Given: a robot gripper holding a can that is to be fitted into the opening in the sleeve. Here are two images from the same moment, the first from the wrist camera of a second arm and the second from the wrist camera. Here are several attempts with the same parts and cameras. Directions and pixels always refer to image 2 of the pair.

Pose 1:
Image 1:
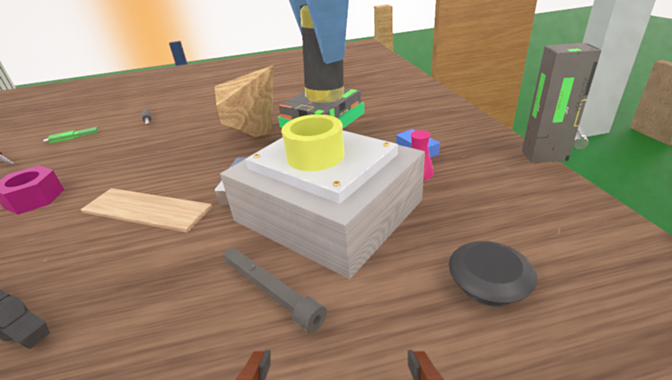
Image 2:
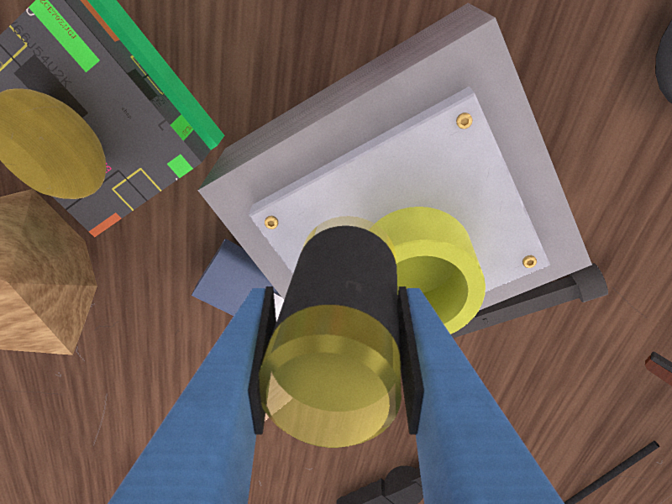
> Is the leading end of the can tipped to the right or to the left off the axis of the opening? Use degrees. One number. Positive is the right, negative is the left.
+2

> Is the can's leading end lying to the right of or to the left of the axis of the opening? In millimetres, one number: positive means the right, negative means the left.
-19

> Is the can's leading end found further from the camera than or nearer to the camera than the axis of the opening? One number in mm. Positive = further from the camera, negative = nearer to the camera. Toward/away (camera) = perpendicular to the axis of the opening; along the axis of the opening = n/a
-20

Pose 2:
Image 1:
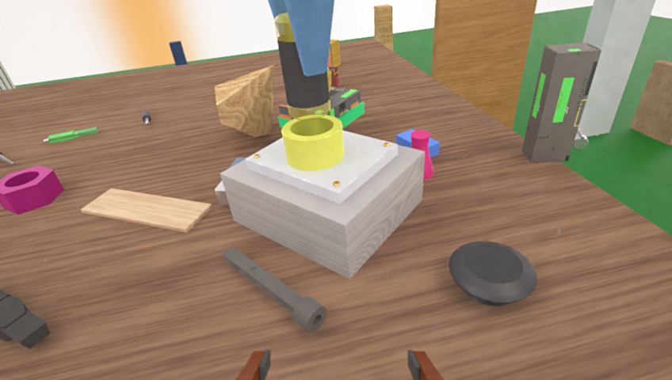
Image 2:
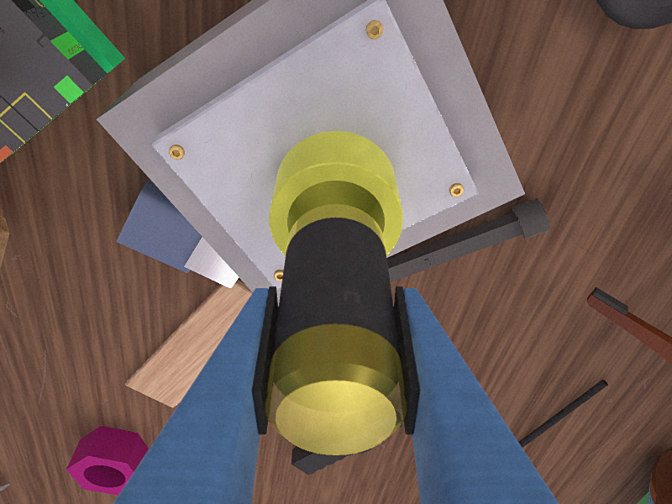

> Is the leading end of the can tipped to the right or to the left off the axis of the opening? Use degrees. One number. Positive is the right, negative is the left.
0

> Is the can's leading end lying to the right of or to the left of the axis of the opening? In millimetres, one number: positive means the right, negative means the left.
0

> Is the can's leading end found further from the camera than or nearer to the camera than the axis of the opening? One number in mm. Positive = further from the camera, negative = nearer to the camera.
0

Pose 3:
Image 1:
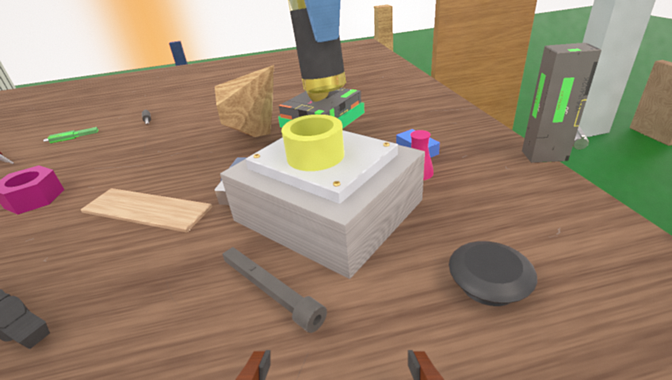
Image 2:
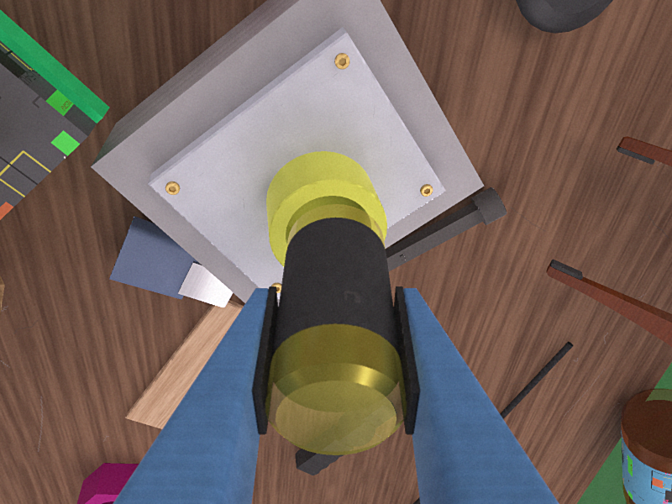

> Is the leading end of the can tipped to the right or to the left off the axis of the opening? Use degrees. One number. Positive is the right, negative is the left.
+9

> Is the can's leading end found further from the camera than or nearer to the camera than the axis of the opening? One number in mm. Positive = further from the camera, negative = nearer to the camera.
-11

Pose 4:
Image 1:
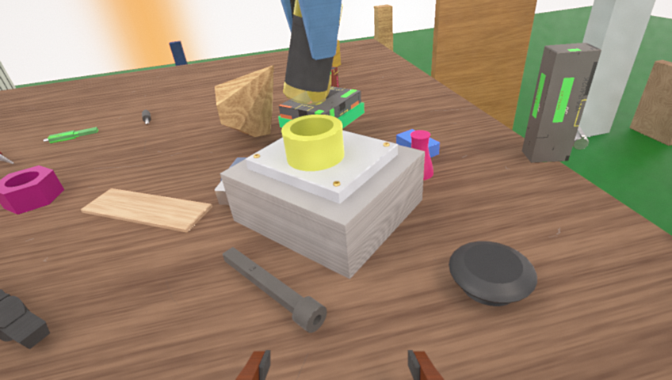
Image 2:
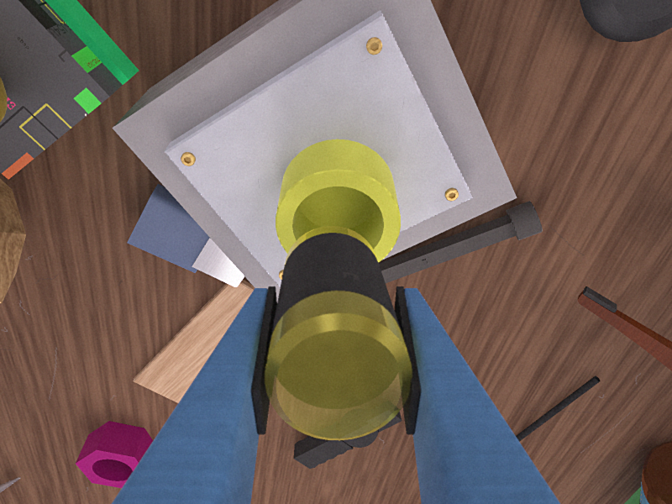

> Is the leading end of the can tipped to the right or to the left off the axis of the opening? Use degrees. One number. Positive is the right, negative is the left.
-2

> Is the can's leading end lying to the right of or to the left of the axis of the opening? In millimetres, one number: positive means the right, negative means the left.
-2

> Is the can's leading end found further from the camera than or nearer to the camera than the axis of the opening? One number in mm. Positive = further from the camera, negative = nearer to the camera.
+2

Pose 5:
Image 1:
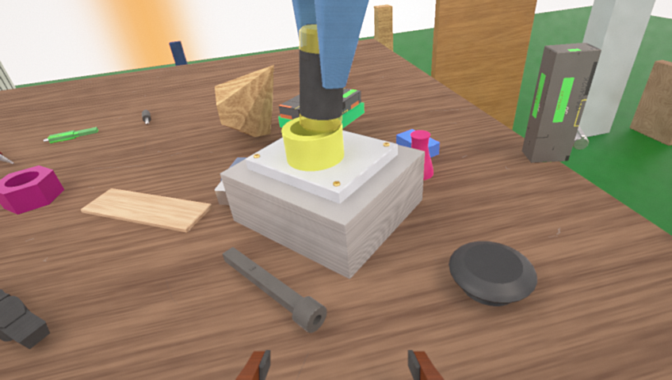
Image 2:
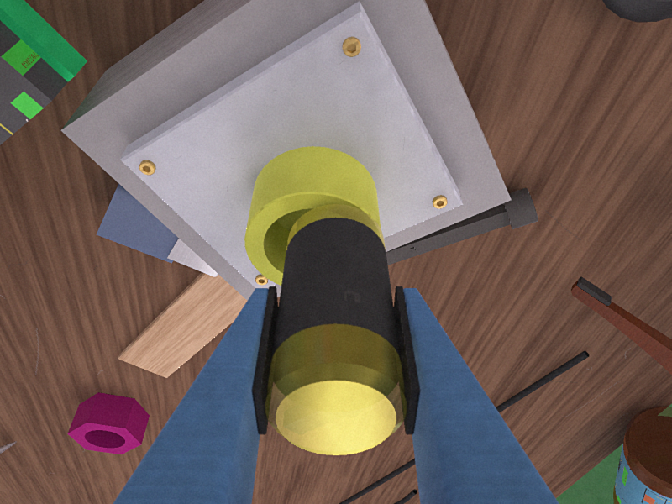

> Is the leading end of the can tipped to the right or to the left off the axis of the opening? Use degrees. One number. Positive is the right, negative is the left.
+1

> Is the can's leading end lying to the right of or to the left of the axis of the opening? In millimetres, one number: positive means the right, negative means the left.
+6

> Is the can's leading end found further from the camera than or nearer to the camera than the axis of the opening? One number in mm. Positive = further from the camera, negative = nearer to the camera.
-4

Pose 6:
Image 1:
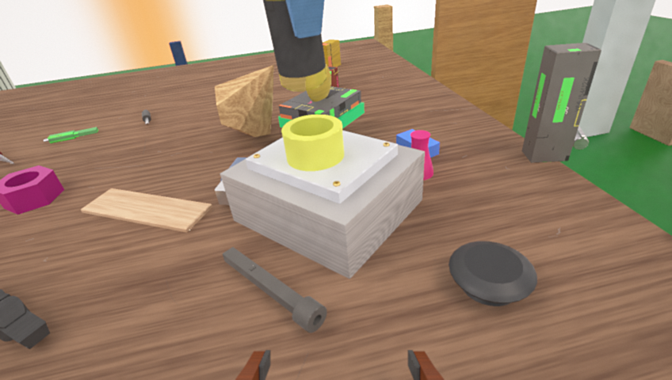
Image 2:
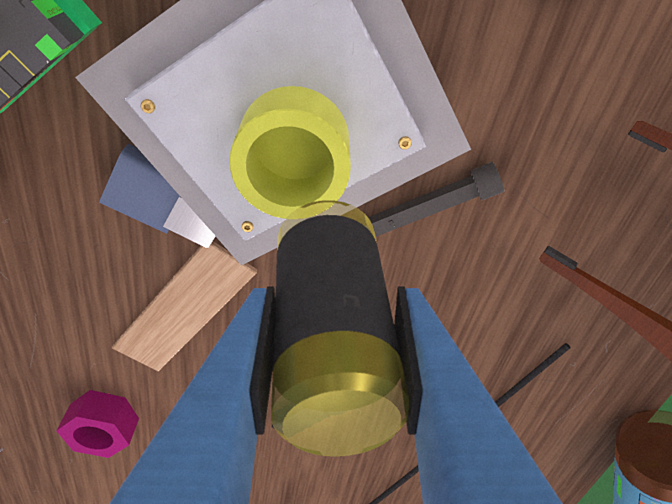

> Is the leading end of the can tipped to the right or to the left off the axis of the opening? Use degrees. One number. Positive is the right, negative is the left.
-4

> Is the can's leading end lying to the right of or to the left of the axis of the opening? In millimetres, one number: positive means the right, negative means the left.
+12

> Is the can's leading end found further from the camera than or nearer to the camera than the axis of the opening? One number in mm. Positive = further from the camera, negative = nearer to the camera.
+3
